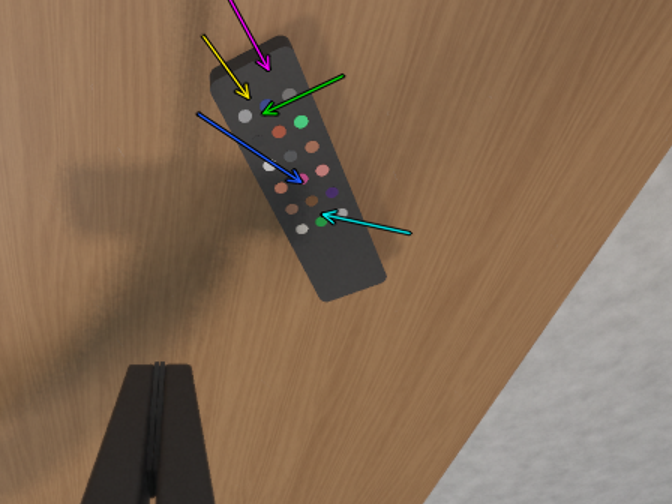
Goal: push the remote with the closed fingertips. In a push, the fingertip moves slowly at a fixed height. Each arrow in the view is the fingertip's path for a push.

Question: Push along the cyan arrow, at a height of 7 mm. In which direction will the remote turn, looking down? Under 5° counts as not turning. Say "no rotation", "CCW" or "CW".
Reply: CW
